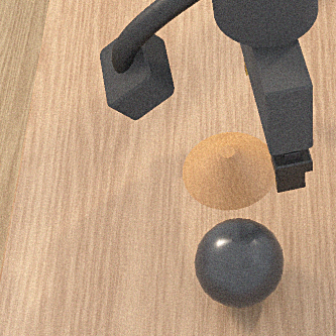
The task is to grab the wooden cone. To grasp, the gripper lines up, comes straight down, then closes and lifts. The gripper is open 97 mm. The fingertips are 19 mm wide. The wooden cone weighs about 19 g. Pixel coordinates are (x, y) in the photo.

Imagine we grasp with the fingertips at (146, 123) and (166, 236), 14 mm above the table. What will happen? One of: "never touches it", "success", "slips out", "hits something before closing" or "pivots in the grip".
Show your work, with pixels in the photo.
Way in: clear.
Between the pads: nothing. They close 26 mm to the side of it.
Answer: never touches it
